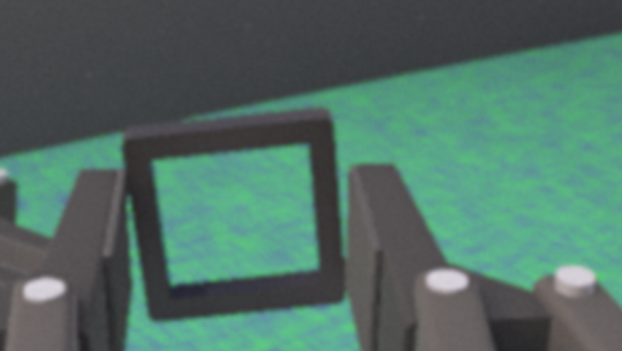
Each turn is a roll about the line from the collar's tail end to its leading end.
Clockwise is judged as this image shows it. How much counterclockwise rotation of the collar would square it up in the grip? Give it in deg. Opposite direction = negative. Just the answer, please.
-5
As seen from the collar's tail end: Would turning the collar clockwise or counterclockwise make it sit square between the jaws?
clockwise
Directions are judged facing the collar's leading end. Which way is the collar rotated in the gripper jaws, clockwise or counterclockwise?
clockwise
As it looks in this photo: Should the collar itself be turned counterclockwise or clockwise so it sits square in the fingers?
clockwise
